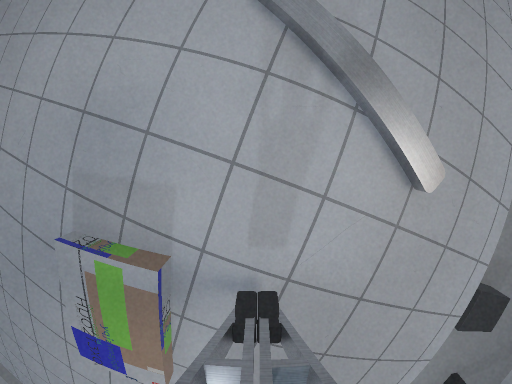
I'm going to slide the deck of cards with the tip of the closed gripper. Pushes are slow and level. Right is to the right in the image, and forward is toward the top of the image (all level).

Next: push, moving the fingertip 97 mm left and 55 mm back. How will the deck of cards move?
It slides, and turns clockwise by about 35° (seen from above).
